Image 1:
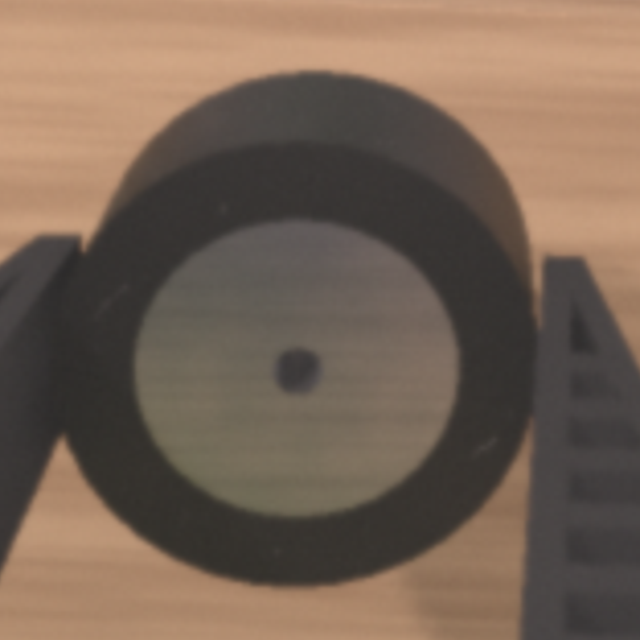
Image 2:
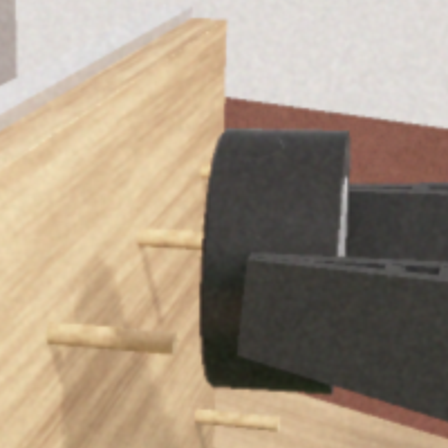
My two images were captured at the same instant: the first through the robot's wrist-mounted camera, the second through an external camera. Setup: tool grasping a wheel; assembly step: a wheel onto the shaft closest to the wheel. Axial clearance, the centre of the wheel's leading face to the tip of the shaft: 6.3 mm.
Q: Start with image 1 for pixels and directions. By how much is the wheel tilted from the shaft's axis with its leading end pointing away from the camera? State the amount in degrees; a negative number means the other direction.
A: 1

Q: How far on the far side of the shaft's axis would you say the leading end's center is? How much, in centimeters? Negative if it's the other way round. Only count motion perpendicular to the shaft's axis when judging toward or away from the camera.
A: -1.5

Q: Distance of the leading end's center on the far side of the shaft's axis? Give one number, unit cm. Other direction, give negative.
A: -1.5

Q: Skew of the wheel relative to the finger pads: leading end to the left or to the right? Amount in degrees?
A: 4° left

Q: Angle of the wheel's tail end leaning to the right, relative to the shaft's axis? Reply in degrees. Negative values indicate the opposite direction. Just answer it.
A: 3
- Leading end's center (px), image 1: [317, 274]
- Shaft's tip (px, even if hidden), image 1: [289, 375]
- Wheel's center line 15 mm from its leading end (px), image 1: [304, 340]
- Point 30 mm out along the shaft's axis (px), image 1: [236, 530]
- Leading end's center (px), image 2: [216, 259]
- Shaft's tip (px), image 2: [175, 343]
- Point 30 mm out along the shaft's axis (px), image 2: [346, 358]
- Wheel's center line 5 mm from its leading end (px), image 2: [245, 260]
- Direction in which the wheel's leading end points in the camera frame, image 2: [-0.97, -0.07, 0.25]
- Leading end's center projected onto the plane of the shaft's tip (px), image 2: [181, 256]
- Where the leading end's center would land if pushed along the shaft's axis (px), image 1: [326, 249]
